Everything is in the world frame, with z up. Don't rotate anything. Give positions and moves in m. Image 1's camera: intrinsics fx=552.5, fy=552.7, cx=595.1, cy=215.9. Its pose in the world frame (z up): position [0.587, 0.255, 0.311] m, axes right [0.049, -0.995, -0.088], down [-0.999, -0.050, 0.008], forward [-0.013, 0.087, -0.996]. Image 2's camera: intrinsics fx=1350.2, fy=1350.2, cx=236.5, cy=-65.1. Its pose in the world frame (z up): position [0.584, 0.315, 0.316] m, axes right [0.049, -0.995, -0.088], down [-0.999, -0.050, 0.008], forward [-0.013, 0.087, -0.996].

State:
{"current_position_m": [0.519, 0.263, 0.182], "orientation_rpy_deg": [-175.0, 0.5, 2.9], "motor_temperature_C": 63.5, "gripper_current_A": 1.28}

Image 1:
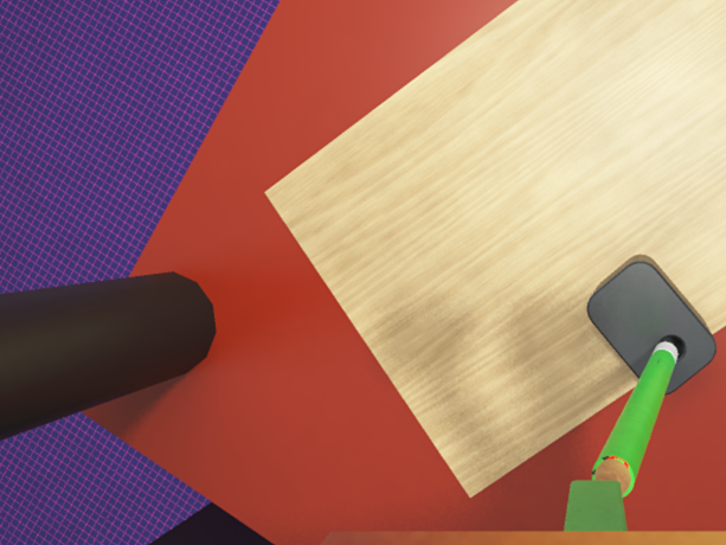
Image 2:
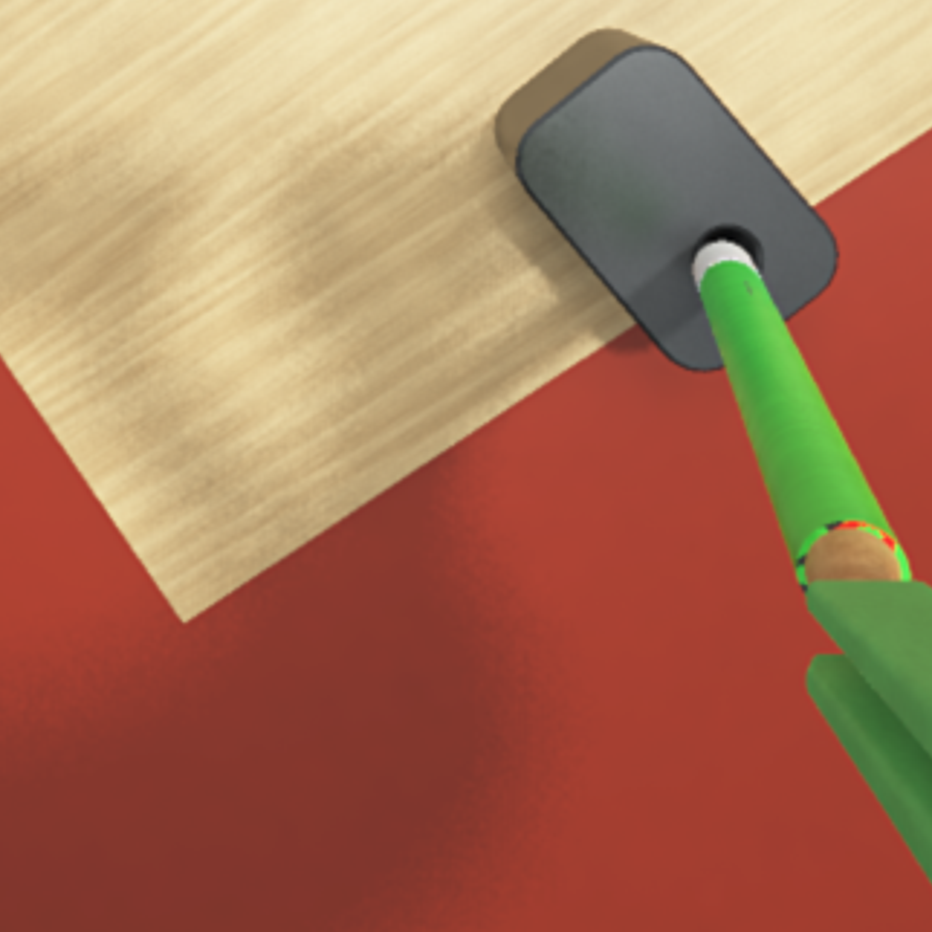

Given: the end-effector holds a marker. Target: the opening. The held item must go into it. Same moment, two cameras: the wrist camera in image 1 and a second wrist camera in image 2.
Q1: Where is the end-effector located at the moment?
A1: [0.519, 0.263, 0.182]

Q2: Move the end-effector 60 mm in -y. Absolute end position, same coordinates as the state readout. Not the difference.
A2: [0.519, 0.203, 0.182]
